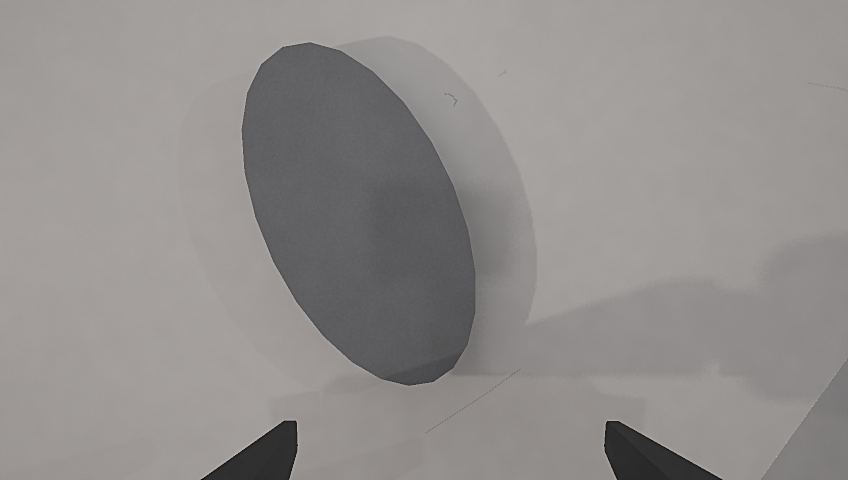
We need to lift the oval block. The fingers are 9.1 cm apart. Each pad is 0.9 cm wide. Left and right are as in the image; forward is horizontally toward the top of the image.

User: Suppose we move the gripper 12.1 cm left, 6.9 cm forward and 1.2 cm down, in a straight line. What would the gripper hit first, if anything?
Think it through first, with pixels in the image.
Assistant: Path of the gripper's tip: (451, 434) to (36, 197)
Height above the table: 3.6 cm to 2.4 cm
Nothing is in the way.
Answer: Nothing

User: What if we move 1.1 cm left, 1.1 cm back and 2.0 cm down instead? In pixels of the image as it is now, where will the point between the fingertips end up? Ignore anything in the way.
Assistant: (415, 432)

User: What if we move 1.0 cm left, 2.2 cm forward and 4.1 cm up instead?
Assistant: (418, 442)

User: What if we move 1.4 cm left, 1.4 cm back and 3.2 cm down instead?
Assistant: (407, 423)

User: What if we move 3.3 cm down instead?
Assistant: (446, 385)
